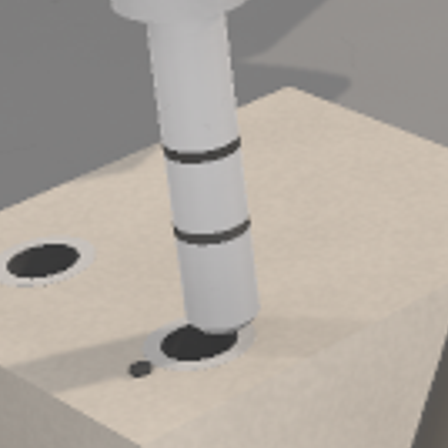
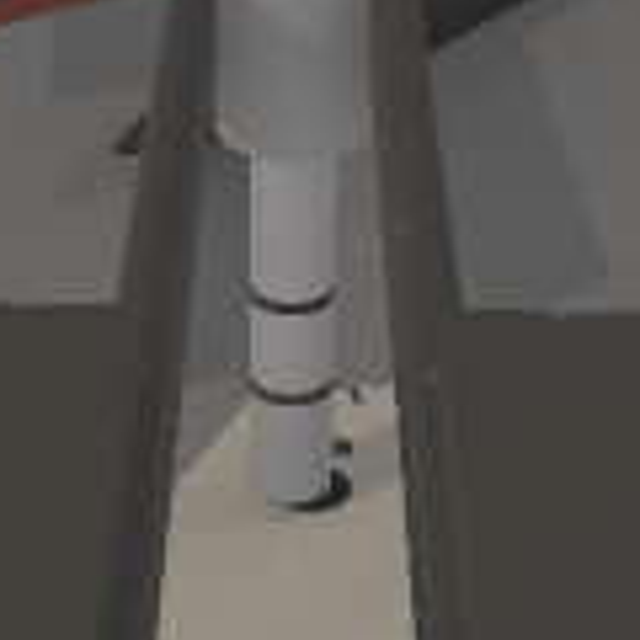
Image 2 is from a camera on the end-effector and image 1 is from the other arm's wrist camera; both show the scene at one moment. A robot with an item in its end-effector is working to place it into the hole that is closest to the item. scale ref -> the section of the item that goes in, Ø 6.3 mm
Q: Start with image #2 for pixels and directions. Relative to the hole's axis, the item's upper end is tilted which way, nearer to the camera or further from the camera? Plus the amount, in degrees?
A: 1° nearer
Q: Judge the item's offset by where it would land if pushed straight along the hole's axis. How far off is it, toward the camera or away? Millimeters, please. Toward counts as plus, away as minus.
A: +1.9 mm
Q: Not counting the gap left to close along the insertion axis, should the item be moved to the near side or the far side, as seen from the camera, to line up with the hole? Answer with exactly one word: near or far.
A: far
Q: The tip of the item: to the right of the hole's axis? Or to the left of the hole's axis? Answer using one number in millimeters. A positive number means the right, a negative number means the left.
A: -1.5
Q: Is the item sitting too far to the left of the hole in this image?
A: Yes
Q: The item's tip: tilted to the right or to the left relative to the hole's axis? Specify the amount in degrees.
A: 0°
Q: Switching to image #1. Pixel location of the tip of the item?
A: [224, 321]
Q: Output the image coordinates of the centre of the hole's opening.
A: [199, 341]
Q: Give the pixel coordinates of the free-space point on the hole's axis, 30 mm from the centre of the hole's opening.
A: [150, 19]
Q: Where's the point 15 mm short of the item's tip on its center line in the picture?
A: [204, 163]
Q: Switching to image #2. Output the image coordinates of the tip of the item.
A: [290, 488]
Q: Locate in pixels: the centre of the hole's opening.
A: [310, 488]
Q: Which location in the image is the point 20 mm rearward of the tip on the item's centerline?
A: [291, 251]
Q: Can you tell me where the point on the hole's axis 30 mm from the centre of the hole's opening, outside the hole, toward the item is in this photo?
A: [314, 128]
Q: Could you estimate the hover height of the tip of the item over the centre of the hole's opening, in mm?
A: 1.2
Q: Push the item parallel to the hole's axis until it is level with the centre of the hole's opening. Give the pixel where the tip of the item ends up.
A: [290, 502]
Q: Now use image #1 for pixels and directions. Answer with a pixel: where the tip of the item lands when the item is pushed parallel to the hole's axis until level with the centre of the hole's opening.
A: [225, 333]
